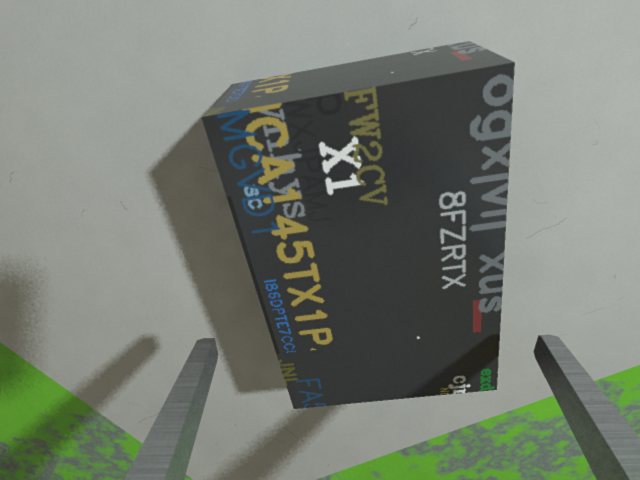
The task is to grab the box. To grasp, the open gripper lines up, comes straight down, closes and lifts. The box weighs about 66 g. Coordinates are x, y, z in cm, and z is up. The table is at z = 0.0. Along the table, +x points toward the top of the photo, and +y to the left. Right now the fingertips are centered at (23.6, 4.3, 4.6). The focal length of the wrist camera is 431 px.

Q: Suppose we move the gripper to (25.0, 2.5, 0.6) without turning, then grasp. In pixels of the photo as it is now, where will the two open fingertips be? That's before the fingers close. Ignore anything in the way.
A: (290, 235) and (554, 230)

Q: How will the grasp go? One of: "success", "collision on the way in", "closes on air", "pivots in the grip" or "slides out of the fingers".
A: collision on the way in
